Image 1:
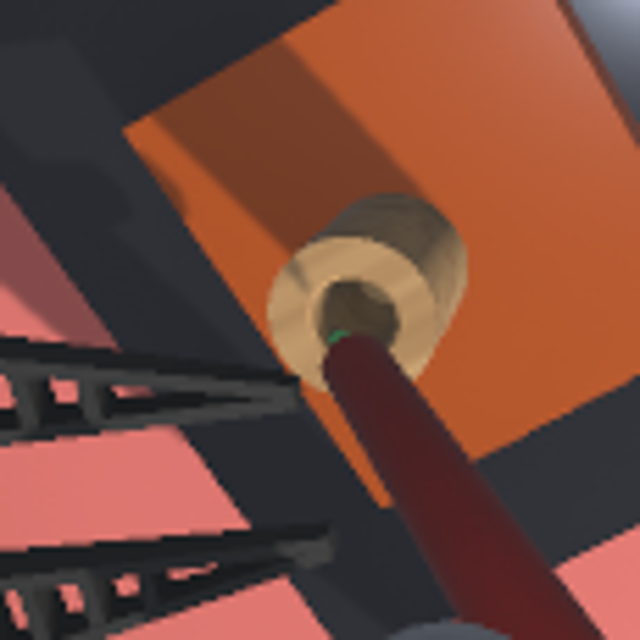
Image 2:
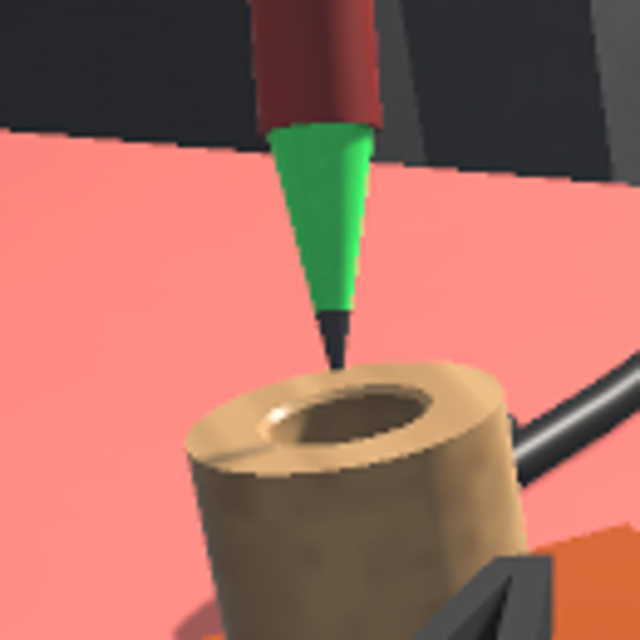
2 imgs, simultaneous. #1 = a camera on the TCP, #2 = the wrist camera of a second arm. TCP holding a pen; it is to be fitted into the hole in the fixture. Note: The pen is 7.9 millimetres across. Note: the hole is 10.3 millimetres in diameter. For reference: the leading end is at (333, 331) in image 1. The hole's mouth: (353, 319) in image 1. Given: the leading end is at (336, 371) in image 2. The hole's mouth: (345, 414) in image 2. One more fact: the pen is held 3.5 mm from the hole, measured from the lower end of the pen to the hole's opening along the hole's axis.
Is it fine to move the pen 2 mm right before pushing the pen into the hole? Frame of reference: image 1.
Not yet. Tilt the pen's tail end 22° left, pivoting on its leading end. Then make that move, and guide it straight in.
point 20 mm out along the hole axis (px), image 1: (315, 369)
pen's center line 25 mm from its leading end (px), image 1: (373, 392)
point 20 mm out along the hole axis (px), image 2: (291, 113)
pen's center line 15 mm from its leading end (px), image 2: (321, 139)
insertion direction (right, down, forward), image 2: [0.12, 0.94, 0.32]
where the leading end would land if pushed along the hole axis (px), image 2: (346, 422)
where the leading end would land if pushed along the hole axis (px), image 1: (339, 323)
